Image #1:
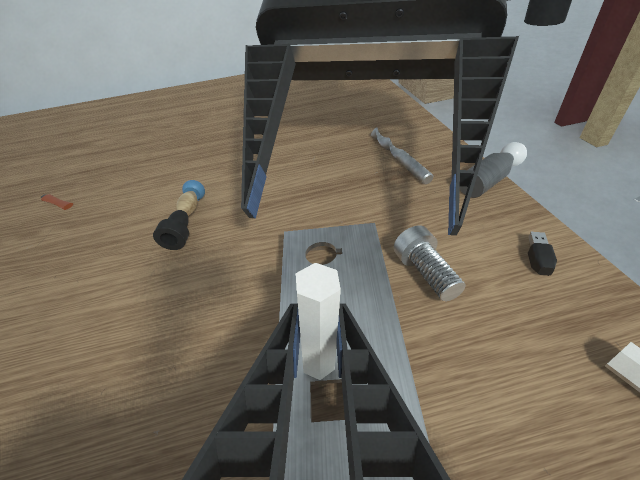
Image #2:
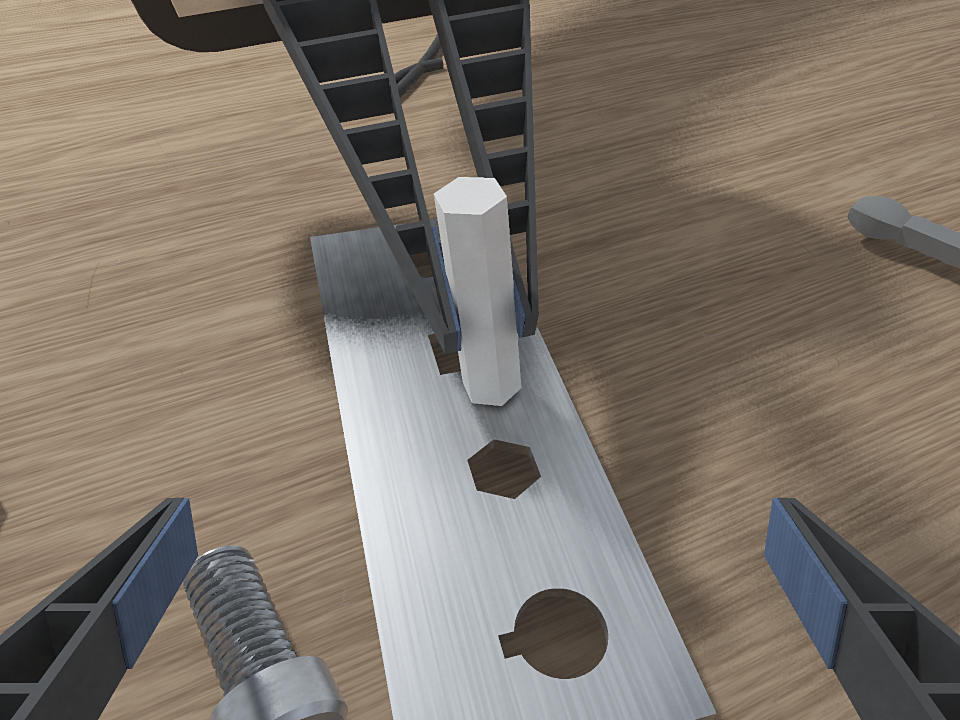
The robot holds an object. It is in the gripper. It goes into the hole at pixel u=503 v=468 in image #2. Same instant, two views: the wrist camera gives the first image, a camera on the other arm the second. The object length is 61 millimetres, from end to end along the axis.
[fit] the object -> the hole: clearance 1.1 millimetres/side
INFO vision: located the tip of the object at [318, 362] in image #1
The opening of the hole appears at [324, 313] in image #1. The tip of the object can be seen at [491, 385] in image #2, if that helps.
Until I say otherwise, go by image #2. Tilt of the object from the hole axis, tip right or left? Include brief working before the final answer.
Tip at [491, 385]
50 mm back along its center line: [474, 235]
If it were straight, that would be at [495, 235]
The difference has a component of 21.3 px left
At about 4.39 px/mm, that's 21.3 / 4.39 = 4.9 mm
Its top leans asin(4.9 / 50) = 6° that way, so its tip points right
Final answer: Right
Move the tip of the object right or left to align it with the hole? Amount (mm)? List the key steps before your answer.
Tip at [491, 385], hole at [503, 468]
Gap along the axis ≈ 0.9 mm
Pushed straight in, it lands at [491, 387]
Its miss has a component of 15.0 px left
Scale that way ≈ 3.82 px/mm
Offset = 15.0 / 3.82 = 3.9 mm
Final answer: Right, 3.9 mm
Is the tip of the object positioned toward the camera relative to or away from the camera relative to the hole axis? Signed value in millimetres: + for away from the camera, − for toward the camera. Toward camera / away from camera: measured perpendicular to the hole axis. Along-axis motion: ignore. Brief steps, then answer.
Image #2: tip at [491, 385], hole at [503, 468]
Image #1: tip at [318, 362], hole at [324, 313]
Let g be the gap along the axis, d the offset away from image #2's camera, and s the offset to the right in image #2
s ≈ -3.9 mm
In image #2 it looks 22.2 mm out along the axis: 0.6 g + 0.8 d + 0.01 s = 22.2
In image #1 it looks -21.6 mm out along the axis: 0.56 g - 0.77 d + 0.3 s = -21.6
Solving: g = 0.9 mm, d = 27.2 mm
Final answer: +27.2
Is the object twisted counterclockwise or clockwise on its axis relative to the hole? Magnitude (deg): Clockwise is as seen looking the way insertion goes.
Counterclockwise, 4°
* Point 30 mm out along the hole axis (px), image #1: [319, 276]
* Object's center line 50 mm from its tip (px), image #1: [317, 300]
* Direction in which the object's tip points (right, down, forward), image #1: [0.00, 0.71, 0.71]
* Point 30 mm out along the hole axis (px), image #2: [507, 386]
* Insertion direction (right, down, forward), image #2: [-0.01, 0.71, 0.70]
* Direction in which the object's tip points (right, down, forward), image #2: [0.08, 0.71, 0.70]
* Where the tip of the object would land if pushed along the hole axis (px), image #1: [318, 363]
